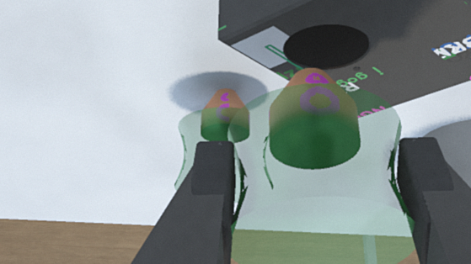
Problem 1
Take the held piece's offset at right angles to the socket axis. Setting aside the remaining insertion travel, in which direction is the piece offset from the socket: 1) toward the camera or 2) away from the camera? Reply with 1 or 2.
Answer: 1
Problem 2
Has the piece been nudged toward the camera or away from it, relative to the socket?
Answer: Toward it
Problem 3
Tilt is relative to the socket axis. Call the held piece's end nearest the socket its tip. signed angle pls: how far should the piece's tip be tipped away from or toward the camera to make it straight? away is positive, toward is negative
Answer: -9°
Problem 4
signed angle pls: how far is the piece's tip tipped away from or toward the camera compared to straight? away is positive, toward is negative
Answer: +9°
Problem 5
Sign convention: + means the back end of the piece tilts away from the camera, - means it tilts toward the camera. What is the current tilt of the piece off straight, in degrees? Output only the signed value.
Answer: -9
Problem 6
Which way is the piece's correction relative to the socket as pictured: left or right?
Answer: Right
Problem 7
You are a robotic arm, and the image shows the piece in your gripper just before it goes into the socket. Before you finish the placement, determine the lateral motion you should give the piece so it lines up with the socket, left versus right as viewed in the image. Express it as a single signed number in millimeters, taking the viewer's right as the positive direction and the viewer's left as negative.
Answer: +4.9 mm
